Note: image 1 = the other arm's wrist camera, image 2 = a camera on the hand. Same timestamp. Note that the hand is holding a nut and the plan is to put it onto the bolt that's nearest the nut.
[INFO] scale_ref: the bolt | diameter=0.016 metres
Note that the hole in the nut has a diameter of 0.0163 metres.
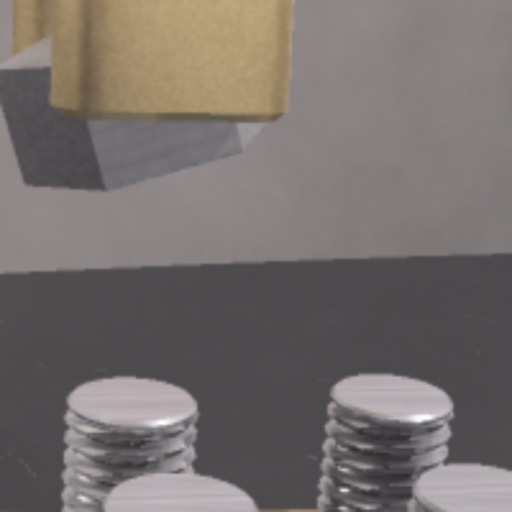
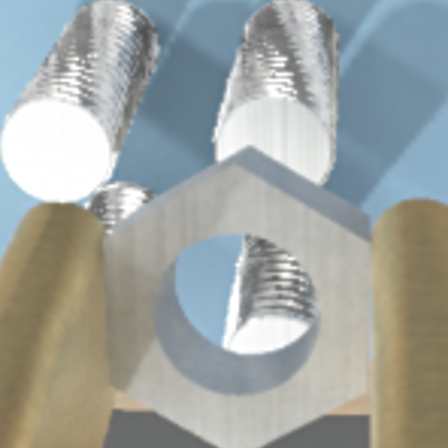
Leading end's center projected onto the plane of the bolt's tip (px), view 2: [269, 159]
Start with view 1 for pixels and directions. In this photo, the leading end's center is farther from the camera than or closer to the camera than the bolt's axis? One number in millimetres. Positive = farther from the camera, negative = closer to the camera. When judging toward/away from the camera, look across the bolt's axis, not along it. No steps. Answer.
-0.3
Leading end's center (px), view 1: [152, 149]
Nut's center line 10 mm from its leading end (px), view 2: [240, 306]
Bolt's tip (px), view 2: [273, 152]
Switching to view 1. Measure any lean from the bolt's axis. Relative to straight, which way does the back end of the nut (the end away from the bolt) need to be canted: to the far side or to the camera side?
Far side
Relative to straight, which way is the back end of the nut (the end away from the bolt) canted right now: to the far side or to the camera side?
Camera side
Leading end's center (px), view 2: [249, 280]
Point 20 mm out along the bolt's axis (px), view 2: [261, 228]
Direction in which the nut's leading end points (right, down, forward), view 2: [0.00, -0.26, 0.97]
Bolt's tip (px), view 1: [132, 398]
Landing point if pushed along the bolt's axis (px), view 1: [140, 400]
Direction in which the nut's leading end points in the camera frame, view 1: [0.28, 0.89, 0.36]
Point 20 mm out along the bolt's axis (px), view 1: [140, 233]
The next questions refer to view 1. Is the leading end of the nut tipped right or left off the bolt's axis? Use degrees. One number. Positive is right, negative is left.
17
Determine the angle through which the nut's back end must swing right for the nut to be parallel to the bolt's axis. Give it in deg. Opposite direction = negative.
17
